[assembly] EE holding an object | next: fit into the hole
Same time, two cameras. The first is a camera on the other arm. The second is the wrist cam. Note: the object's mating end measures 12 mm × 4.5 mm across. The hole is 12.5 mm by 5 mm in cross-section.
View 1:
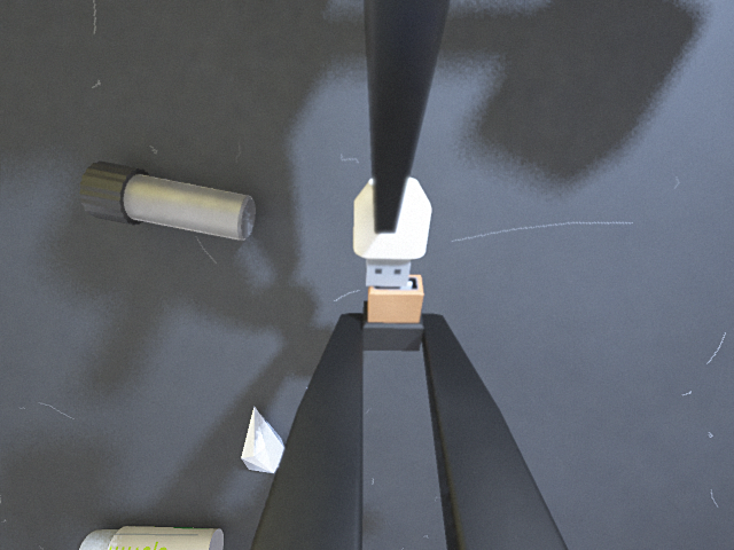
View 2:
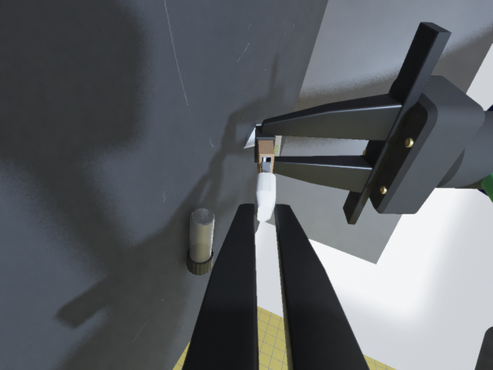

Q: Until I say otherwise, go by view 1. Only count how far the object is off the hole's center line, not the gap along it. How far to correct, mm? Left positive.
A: -3 mm
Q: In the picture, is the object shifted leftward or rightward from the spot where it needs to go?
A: It's shifted leftward.
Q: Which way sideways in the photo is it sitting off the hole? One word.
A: left
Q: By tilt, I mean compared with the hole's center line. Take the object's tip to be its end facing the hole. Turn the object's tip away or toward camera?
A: away
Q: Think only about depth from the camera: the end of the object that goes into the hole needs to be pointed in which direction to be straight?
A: Away from the camera
